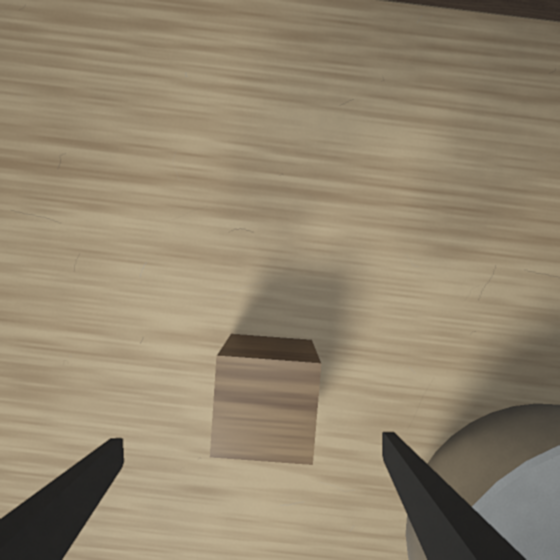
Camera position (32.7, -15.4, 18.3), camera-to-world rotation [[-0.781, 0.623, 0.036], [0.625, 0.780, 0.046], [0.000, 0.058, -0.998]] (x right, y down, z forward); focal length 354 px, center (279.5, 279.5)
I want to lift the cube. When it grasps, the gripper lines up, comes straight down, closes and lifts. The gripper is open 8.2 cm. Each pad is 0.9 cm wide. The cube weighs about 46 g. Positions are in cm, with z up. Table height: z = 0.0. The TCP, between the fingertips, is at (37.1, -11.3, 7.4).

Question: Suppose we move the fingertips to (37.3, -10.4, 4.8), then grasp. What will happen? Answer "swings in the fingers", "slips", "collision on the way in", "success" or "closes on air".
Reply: closes on air

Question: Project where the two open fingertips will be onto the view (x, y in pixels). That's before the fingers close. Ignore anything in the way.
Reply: (164, 432) and (373, 427)

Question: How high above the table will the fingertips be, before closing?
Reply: 4.8 cm

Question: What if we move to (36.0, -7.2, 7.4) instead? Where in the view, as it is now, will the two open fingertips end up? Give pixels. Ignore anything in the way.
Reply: (231, 524) and (486, 518)

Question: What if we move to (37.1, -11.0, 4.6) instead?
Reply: (159, 417) and (366, 413)

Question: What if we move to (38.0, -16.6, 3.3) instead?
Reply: (71, 316) and (262, 312)

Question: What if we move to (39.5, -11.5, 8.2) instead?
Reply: (45, 507) and (321, 500)
